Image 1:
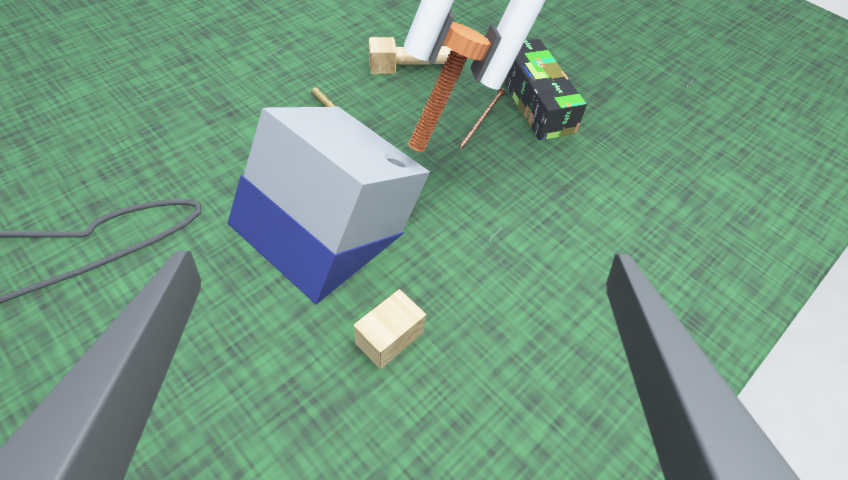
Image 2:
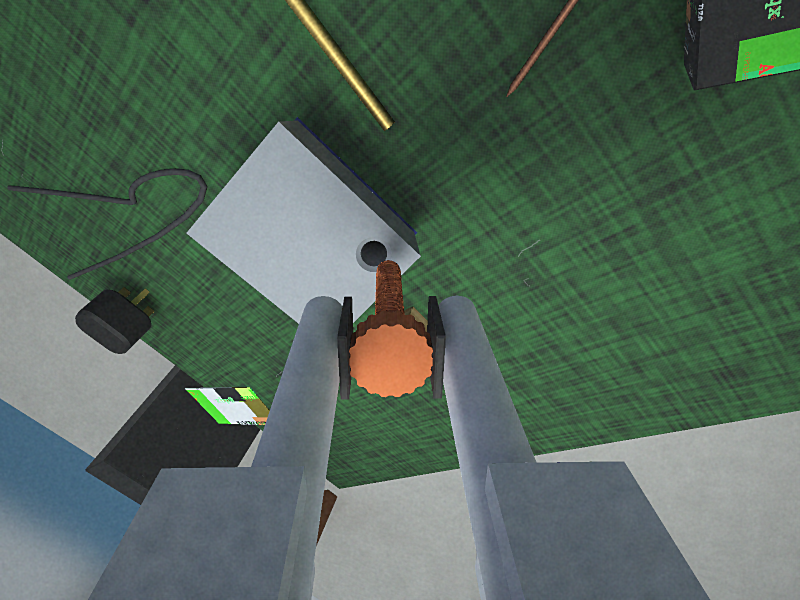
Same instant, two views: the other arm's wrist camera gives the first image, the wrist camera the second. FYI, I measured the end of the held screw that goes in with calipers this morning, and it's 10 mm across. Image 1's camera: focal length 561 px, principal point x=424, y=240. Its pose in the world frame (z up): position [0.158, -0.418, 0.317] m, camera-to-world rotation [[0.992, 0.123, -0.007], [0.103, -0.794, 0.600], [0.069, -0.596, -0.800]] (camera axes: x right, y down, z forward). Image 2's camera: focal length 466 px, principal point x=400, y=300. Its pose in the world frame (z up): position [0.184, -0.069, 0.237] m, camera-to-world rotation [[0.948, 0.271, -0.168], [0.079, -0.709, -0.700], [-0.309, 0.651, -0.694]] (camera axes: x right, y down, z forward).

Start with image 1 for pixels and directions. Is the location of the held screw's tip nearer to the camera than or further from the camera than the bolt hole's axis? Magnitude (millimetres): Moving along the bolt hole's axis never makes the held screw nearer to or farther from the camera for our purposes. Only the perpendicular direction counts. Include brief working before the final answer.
Image 1: leading end at x=416, y=147, bolt hole at x=397, y=160
Image 2: leading end at x=388, y=271, bolt hole at x=373, y=254
Let g be the gap along the axis, d the offset away from image 1's camera, and s the offset to the right in image 1
s ≈ 6.6 mm
In image 1 it looks 10.7 mm out along the axis: 0.93 g + 0.37 d = 10.7
In image 2 it looks 6.1 mm out along the axis: 0.28 g - 0.95 d + 0.17 s = 6.1
Solving: g = 12.2 mm, d = -1.7 mm
Final answer: 1.7 mm nearer
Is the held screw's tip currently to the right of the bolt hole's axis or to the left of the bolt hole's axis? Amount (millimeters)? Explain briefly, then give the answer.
Leading end at x=416, y=147, bolt hole at x=397, y=160
Gap along the axis ≈ 12.2 mm
Pushed straight in, it lands at x=407, y=166
Its miss has a component of 11.9 px to the right
Scale that way ≈ 1.79 px/mm
Offset = 11.9 / 1.79 = 6.6 mm
Final answer: 6.6 mm right
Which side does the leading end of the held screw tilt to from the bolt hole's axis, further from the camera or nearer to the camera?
further
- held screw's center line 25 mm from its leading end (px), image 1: x=434, y=107
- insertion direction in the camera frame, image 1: [-0.39, 0.80, 0.46]
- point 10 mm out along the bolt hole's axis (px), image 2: x=373, y=261
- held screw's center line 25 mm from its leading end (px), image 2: x=389, y=297
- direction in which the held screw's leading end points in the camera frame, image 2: [-0.03, -0.44, 0.90]
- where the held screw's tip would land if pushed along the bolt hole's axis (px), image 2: x=388, y=262
